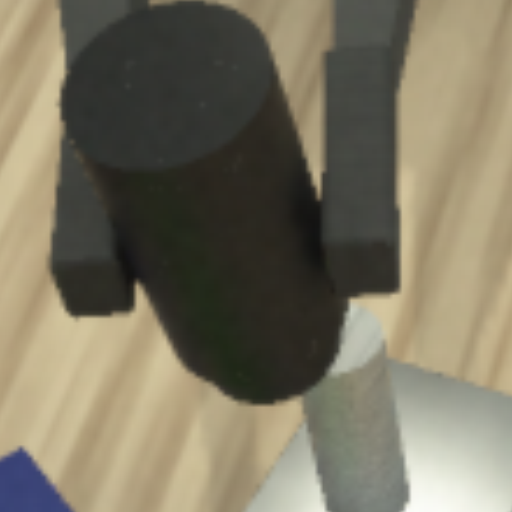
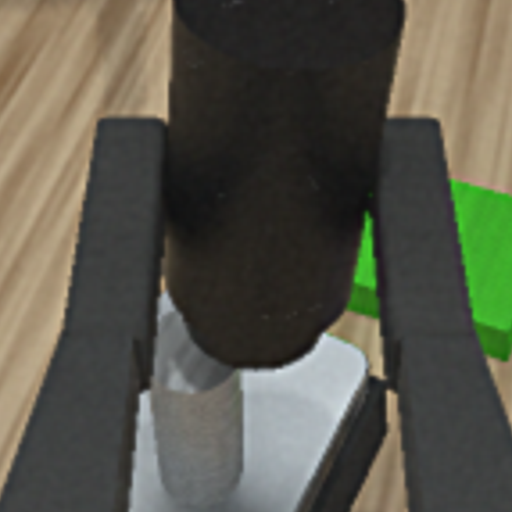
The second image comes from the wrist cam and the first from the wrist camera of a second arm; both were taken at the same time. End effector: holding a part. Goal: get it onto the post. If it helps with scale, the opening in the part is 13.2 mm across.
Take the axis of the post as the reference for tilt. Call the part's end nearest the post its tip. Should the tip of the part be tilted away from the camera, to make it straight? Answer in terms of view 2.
Yes

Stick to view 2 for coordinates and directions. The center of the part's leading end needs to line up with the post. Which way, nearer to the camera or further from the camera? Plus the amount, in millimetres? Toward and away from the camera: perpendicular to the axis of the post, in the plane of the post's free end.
2.9 mm nearer

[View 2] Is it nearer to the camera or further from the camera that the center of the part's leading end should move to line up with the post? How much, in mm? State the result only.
2.9 mm nearer

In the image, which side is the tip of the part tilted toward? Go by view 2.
Left

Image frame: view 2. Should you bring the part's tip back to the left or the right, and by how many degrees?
The right, 4°

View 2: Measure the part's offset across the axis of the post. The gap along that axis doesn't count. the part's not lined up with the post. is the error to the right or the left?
to the right

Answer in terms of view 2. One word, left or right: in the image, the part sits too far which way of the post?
right
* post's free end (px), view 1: [335, 338]
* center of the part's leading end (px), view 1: [272, 346]
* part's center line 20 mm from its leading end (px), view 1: [234, 252]
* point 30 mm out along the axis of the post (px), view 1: [301, 168]
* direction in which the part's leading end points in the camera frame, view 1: [0.19, 0.45, 0.87]
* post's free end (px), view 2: [192, 348]
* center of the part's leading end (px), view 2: [254, 313]
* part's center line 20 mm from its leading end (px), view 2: [266, 205]
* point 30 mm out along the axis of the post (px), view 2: [183, 206]
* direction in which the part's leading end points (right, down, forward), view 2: [-0.08, 0.77, 0.64]
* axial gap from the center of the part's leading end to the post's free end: 3.1 mm
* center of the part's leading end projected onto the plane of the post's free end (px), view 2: [254, 326]
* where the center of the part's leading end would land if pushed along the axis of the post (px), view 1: [276, 361]

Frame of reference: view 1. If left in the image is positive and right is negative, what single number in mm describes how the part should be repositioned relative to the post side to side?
-8.4 mm

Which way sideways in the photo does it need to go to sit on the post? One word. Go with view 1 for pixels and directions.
right
